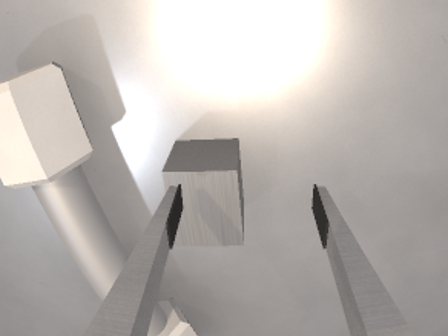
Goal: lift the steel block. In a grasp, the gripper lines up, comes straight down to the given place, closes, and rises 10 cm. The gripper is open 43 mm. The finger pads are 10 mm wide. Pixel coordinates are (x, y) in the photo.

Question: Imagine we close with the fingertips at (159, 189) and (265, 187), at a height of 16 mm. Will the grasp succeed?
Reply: Yes
